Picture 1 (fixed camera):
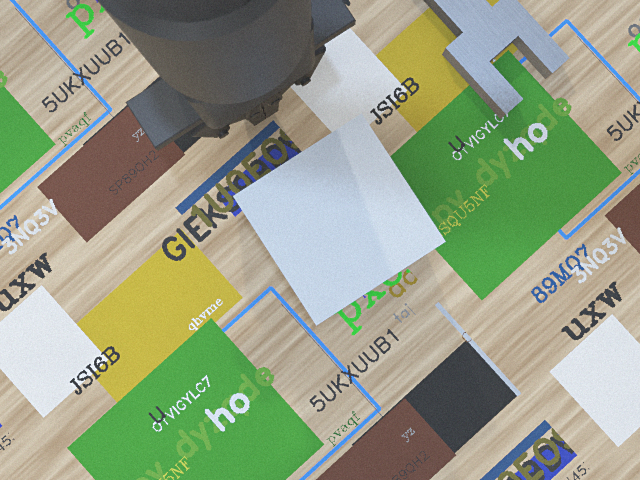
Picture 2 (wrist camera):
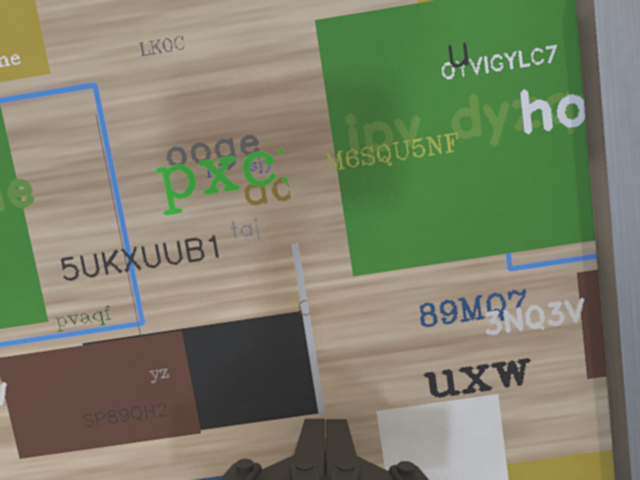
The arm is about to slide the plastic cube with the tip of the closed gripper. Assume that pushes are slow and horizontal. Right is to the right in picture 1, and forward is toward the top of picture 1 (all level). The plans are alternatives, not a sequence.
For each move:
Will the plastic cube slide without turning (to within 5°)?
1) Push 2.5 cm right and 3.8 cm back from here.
Yes.
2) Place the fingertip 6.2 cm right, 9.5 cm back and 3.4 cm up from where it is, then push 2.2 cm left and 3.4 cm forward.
Yes.
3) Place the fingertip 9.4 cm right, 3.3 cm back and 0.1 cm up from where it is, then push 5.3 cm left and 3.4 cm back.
No.
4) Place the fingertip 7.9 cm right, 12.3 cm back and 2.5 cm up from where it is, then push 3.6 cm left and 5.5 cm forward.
Yes.
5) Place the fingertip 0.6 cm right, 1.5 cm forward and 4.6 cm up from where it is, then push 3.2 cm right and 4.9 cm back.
No.
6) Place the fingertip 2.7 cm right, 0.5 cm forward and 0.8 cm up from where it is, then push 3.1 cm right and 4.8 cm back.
No.
